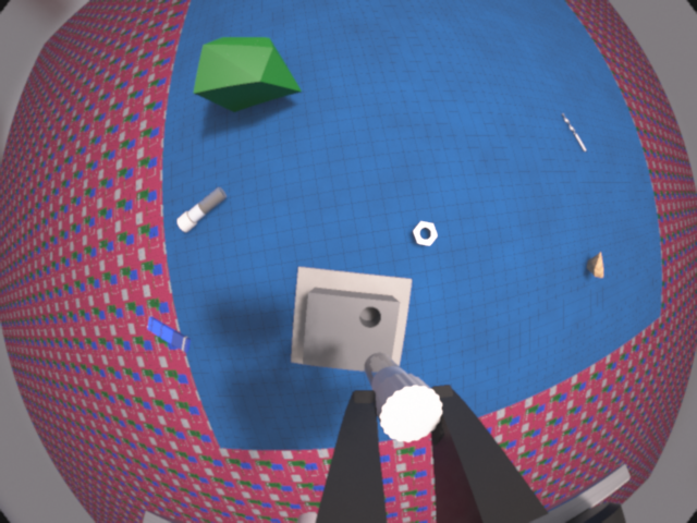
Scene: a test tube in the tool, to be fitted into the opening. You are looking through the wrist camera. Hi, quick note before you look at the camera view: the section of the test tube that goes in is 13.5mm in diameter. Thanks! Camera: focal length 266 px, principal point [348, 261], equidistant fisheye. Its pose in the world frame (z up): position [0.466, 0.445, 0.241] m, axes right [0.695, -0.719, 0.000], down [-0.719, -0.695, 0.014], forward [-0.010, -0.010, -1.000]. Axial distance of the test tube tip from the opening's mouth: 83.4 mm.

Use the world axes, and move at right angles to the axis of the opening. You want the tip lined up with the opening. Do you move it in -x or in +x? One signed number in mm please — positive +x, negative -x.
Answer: +5.2
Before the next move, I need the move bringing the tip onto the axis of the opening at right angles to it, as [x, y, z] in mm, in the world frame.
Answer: [5.2, 1.0, 0.0]
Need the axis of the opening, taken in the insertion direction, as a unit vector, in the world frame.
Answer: [0.00, 0.00, -1.00]
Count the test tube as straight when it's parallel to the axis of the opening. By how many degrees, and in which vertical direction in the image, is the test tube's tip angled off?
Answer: 9° down
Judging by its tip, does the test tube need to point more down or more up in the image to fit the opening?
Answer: up
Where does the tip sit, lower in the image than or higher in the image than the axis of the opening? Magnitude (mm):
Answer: Lower, 4.4 mm
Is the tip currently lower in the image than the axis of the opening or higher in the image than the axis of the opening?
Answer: Lower
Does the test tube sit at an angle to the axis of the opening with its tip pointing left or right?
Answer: Left
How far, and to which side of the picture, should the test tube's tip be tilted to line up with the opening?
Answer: 3° to the right
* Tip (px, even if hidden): [378, 366]
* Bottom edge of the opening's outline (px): [370, 327]
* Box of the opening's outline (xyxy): [359, 306, 381, 327]
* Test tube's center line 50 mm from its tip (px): [406, 407]
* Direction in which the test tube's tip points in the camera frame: [-0.05, 0.15, 0.99]
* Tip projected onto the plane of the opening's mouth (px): [366, 323]
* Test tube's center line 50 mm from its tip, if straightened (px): [396, 431]
